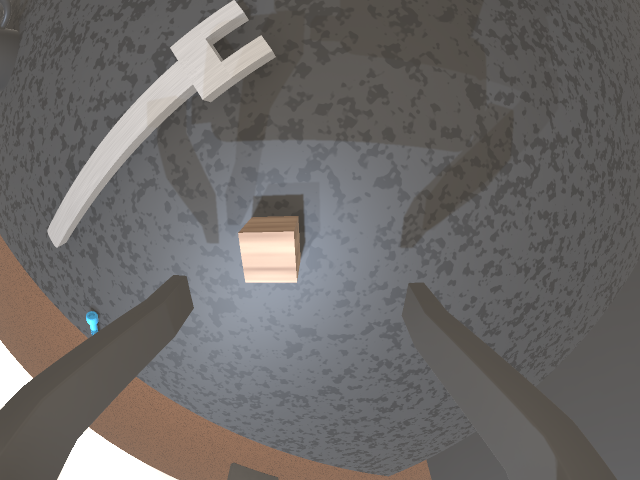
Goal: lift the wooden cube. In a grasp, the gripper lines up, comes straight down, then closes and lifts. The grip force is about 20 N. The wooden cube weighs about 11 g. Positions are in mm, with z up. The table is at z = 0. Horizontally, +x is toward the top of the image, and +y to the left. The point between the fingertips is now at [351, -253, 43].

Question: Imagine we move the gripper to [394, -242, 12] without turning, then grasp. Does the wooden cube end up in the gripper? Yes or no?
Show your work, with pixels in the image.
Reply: Open fingertips: [186, 191] and [377, 193]
Their height above the table: 12 mm
Way in: clear.
Between the pads: nothing. They close 7 mm to the side of it.
Answer: No
